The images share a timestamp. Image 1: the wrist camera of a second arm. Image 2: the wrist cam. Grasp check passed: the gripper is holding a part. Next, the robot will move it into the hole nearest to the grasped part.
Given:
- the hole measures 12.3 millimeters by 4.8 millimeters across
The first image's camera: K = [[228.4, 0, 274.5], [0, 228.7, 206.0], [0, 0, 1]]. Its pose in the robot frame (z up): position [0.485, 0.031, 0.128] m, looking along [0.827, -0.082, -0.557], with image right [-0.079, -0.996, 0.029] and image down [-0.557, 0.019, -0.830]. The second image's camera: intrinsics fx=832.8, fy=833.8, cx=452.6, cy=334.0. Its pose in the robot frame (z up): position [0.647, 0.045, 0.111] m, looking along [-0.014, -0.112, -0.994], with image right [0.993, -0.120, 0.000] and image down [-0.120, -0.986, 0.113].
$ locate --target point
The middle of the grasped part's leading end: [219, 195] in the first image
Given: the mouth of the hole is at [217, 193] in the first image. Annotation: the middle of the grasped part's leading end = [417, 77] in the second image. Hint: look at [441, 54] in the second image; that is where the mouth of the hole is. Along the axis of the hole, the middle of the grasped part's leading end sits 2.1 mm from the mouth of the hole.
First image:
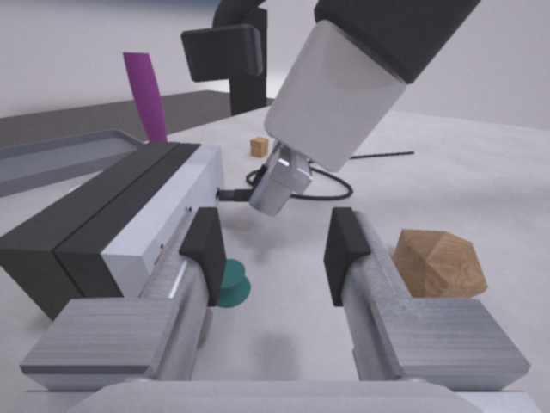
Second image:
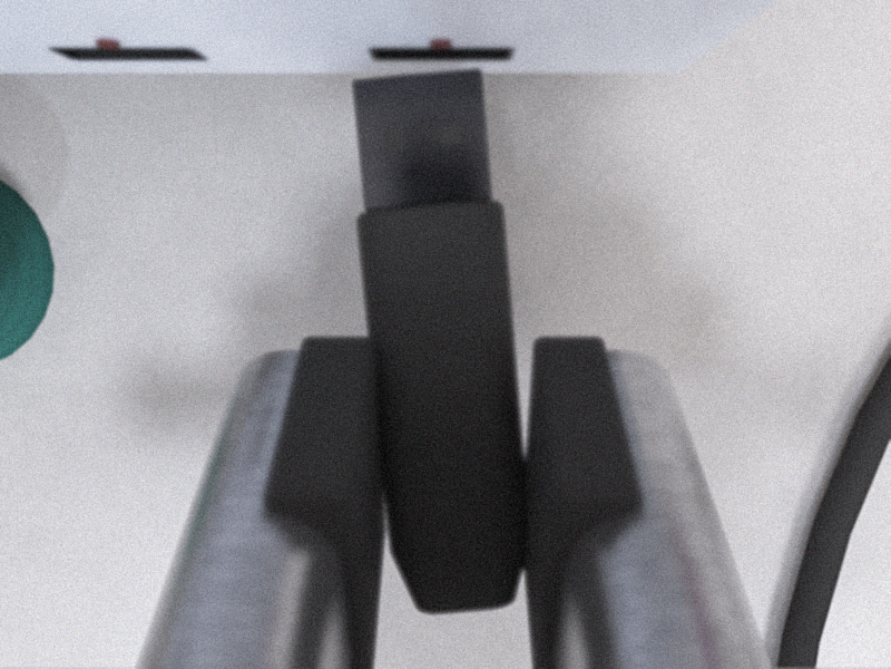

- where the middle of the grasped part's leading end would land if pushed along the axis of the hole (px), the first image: [216, 195]

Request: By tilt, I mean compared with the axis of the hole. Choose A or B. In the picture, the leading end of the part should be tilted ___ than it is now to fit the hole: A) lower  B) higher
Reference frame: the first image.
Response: B

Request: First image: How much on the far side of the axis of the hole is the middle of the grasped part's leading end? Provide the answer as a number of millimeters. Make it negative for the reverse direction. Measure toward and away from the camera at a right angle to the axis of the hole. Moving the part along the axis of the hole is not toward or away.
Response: -1.8

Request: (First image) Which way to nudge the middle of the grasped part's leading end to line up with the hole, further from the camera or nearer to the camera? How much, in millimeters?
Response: further, 1.8 mm
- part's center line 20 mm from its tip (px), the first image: [244, 195]
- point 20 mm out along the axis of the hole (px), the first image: [242, 194]
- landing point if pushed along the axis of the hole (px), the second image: [417, 54]
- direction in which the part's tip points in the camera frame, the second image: [-0.09, -0.99, -0.11]
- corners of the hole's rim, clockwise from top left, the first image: [219, 187], [219, 192], [216, 200], [215, 195]

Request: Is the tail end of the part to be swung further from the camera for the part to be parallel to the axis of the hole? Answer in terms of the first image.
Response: no

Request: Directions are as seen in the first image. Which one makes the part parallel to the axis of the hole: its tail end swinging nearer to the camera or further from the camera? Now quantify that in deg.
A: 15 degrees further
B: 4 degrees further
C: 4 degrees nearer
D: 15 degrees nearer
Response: C
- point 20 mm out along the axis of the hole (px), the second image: [441, 269]
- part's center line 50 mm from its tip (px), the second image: [464, 588]

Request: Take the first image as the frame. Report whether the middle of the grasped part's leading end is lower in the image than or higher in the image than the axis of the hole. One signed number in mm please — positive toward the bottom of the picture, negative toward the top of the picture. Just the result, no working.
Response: 1.4
